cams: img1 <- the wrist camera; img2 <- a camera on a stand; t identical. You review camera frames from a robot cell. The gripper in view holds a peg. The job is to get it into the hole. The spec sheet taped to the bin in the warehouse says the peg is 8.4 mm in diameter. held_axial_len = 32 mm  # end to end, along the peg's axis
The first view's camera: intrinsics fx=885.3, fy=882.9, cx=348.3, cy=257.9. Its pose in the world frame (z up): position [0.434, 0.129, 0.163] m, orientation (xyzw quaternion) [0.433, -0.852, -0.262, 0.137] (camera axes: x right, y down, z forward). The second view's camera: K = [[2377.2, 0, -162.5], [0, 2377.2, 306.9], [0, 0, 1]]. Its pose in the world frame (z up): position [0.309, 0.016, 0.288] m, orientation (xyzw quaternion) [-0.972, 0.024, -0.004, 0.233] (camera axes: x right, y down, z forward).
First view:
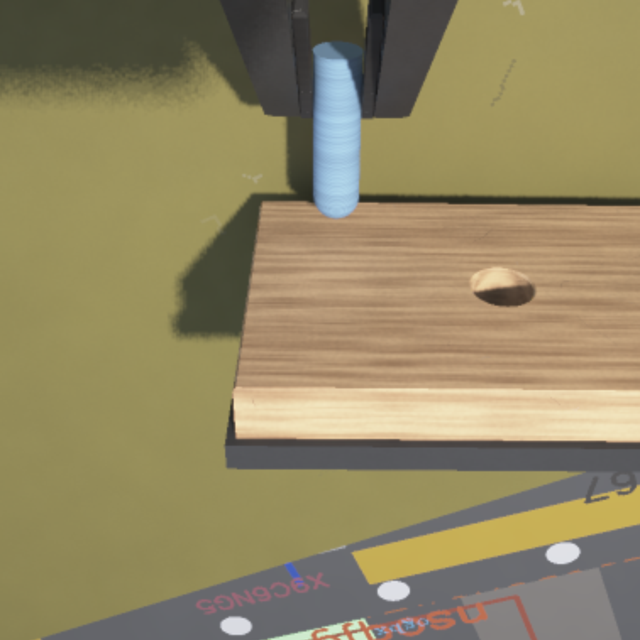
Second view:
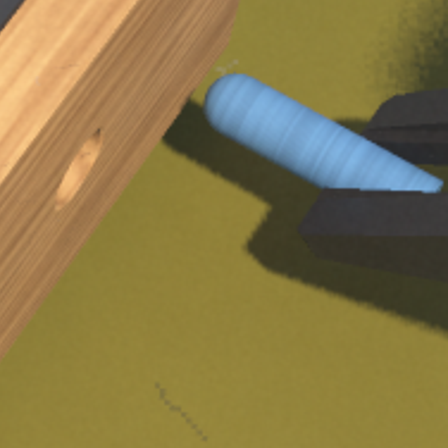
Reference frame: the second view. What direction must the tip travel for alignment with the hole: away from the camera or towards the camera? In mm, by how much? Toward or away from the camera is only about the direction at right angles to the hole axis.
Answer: 29.7 mm towards
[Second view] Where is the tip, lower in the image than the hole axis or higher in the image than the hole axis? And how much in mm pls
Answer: 16.5 mm higher
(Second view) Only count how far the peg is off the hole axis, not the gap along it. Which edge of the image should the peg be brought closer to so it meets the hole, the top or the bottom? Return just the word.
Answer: bottom
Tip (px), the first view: (336, 214)
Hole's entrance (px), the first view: (502, 286)
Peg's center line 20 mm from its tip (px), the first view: (337, 117)
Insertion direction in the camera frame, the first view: [-0.02, 0.83, 0.56]
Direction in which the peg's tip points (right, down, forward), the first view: [-0.02, 0.83, 0.56]
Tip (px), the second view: (208, 90)
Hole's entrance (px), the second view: (79, 169)
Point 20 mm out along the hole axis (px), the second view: (222, 250)
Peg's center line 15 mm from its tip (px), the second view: (308, 145)
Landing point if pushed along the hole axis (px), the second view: (184, 76)
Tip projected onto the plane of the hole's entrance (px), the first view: (335, 231)
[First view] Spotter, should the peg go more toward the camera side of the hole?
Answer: Yes
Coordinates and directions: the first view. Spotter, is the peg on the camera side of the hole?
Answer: No
